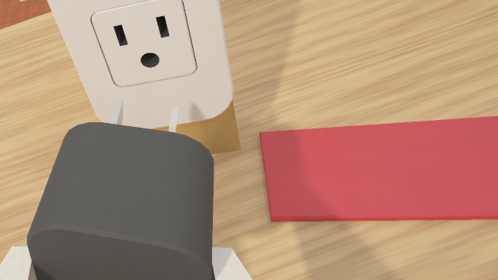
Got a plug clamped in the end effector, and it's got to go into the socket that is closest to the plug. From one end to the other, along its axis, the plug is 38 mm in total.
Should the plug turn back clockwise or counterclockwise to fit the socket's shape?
counterclockwise
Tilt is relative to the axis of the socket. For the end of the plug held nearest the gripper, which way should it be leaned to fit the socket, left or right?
right
